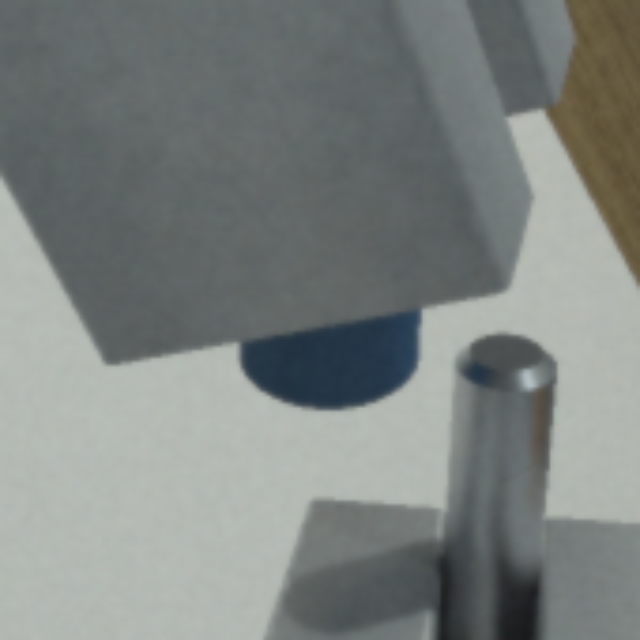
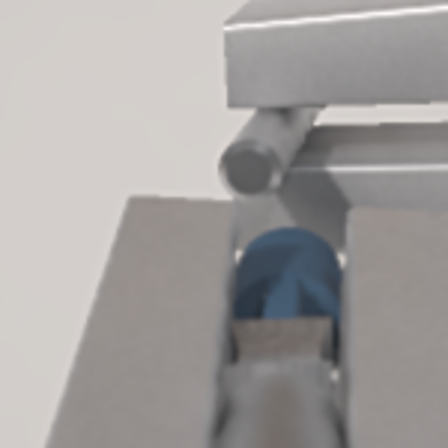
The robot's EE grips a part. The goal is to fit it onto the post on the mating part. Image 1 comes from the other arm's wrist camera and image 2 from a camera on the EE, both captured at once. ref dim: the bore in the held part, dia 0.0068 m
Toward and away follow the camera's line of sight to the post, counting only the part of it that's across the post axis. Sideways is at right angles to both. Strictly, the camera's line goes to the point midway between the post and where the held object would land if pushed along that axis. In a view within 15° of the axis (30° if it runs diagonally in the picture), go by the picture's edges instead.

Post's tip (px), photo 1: [506, 352]
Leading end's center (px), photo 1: [329, 357]
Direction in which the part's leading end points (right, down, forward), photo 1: [-0.04, 0.84, 0.53]
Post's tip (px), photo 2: [248, 172]
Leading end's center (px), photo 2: [289, 279]
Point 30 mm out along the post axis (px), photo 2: [185, 267]
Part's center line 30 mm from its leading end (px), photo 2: [282, 402]
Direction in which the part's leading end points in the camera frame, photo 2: [0.01, -0.09, 1.00]
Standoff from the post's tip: 0.8 mm
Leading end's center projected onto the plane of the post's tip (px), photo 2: [290, 277]
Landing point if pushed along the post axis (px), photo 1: [329, 368]

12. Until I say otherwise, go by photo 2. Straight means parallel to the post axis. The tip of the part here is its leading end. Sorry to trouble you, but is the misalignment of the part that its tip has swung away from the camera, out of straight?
Yes

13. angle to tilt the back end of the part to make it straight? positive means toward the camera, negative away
-4°

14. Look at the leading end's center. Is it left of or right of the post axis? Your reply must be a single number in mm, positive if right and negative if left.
8.5

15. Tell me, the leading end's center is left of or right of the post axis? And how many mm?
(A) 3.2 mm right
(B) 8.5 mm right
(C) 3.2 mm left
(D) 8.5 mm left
B

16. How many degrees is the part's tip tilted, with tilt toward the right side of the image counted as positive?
-6°

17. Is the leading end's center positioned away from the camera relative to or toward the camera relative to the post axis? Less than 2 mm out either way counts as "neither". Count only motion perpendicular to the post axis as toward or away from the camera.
Away

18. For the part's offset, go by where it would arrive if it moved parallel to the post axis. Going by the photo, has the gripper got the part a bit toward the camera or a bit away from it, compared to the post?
A bit away from the camera, 7.4 mm.

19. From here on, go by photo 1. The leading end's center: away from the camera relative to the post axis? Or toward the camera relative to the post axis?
Toward

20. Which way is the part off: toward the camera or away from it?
Toward the camera, 3.0 mm.

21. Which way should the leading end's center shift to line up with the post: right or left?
Right

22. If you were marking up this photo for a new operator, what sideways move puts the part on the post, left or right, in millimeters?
Right, 10.9 mm
